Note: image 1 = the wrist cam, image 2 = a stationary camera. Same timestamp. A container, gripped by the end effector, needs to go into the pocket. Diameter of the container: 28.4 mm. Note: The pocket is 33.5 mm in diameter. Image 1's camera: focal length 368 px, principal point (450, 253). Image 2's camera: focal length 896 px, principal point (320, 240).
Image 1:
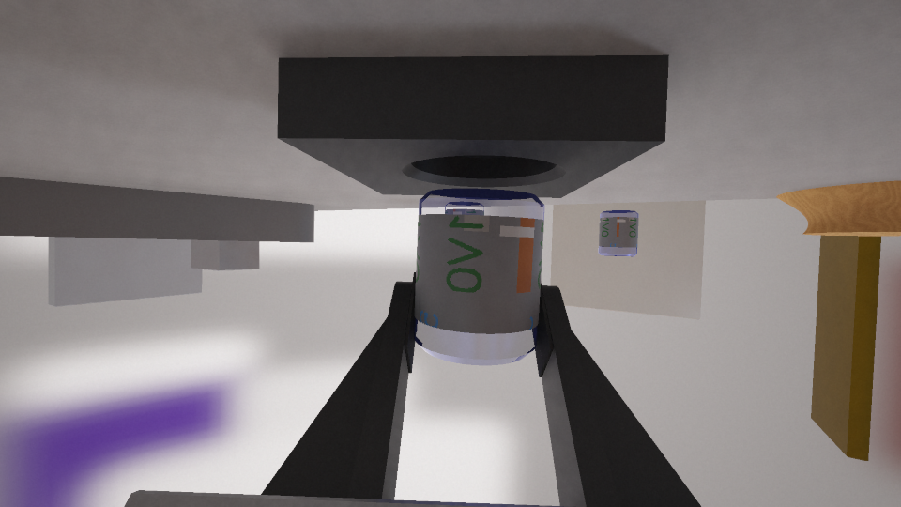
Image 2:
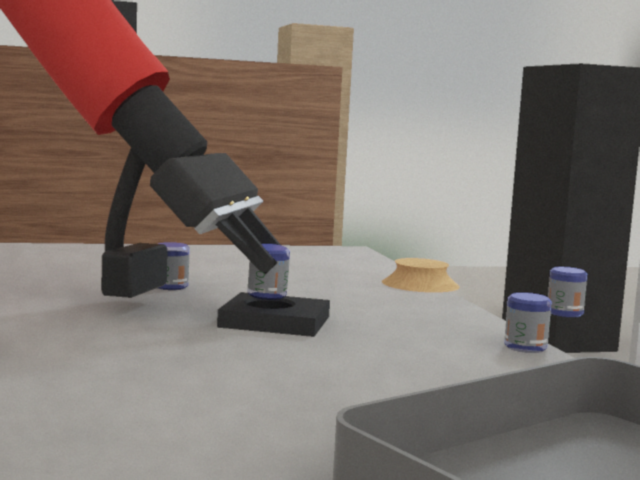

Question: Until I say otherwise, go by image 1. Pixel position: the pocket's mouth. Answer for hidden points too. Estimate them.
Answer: (482, 174)
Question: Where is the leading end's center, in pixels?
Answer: (481, 194)
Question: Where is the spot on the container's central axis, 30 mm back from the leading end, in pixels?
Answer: (475, 324)
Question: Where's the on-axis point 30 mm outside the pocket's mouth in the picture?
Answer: (478, 302)
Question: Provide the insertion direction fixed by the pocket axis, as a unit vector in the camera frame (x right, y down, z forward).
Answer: [0.03, -1.00, -0.03]
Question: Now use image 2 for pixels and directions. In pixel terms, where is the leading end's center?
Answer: (266, 295)
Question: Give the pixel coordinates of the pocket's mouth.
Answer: (269, 302)
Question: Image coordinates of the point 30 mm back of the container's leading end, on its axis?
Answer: (269, 254)
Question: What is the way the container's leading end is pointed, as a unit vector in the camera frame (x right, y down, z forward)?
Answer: [-0.08, 0.98, 0.17]
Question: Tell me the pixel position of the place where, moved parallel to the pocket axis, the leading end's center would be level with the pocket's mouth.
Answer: (266, 302)
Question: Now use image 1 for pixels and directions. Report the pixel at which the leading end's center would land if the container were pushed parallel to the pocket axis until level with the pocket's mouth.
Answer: (482, 172)
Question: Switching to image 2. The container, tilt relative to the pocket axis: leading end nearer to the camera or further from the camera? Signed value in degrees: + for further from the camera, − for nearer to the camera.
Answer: 1
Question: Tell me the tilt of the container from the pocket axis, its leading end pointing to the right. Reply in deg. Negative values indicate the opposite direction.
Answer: -2
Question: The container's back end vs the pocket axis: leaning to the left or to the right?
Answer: right
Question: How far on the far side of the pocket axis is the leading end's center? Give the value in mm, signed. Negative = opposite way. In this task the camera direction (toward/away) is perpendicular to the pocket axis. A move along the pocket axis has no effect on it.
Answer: 0.4
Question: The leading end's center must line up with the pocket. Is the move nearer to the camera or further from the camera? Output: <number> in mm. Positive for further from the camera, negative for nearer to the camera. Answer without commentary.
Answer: -0.4
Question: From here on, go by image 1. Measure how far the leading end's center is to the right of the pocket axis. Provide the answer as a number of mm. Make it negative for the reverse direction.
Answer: -0.1
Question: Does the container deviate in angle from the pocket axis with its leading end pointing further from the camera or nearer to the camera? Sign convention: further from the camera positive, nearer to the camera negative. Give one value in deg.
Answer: -2
